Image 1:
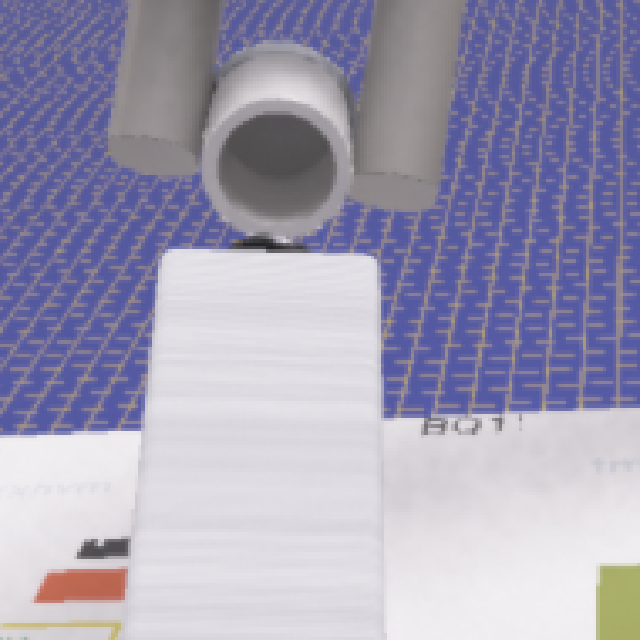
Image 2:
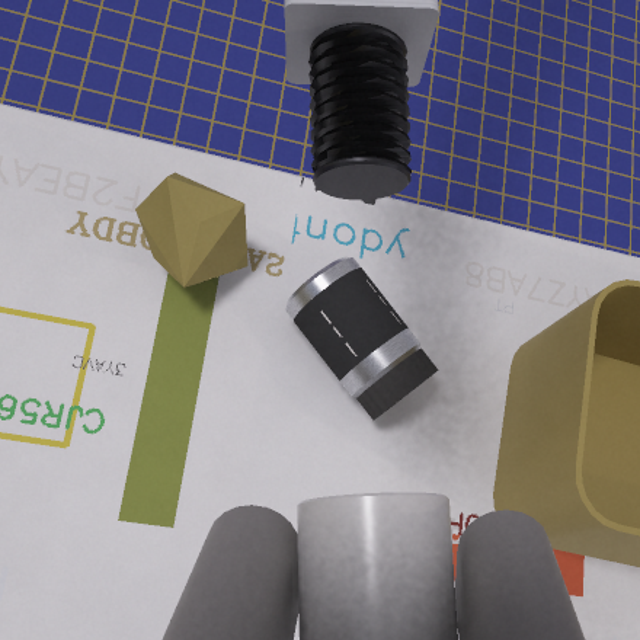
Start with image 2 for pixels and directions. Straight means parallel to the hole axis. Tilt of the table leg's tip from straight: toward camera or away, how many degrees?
Away, 5.6°
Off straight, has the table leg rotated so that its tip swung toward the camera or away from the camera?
Away from the camera
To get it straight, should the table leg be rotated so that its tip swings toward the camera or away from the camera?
Toward the camera
